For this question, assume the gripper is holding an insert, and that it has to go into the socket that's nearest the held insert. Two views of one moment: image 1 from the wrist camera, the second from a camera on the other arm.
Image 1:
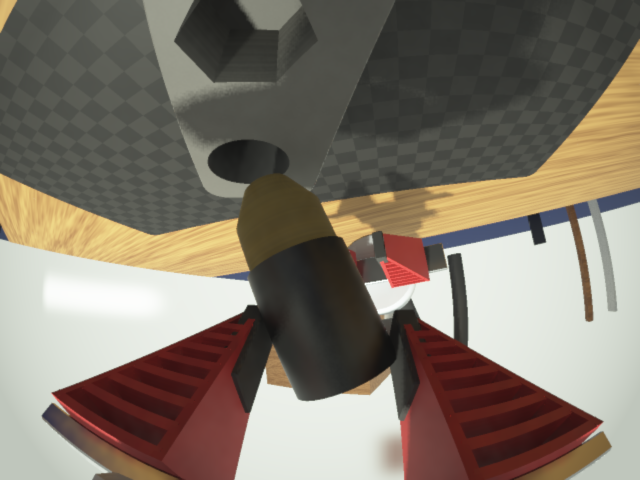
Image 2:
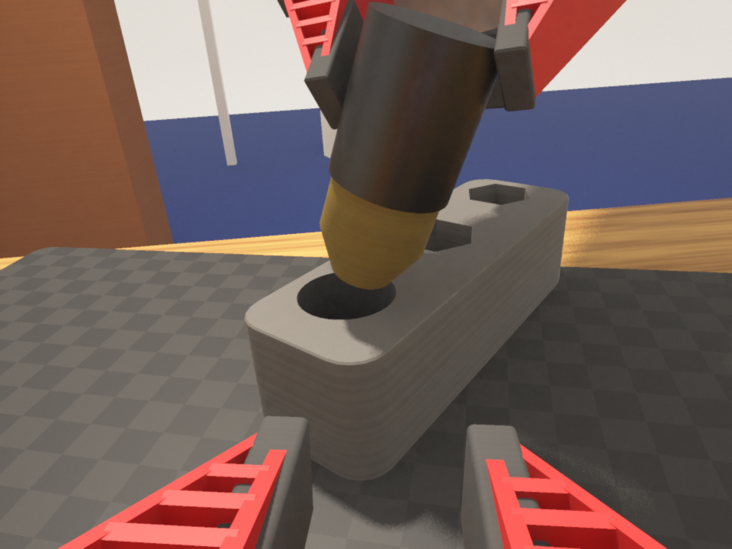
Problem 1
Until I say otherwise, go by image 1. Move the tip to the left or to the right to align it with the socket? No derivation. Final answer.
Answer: Left
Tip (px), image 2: (360, 271)
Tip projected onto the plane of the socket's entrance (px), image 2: (363, 300)
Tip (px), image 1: (267, 189)
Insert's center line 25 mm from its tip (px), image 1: (291, 248)
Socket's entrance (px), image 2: (346, 293)
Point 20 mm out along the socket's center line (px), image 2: (341, 236)
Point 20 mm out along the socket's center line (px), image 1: (246, 212)
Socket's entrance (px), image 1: (248, 164)
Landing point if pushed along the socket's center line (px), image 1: (267, 165)
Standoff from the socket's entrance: 10.5 mm
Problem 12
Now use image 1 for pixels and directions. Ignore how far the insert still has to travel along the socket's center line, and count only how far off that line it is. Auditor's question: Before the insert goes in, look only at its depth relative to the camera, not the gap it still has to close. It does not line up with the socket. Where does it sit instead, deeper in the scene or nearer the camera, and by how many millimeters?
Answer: Deeper in the scene, 0.8 mm
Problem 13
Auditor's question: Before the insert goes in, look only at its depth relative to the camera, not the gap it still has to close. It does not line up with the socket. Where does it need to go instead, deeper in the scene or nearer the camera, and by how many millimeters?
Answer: Nearer the camera, 0.8 mm
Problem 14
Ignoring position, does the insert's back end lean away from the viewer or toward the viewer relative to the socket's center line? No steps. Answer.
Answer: Toward
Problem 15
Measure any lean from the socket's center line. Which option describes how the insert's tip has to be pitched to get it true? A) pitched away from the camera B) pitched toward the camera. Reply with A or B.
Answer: B
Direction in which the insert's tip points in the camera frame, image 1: [-0.40, -0.87, 0.29]
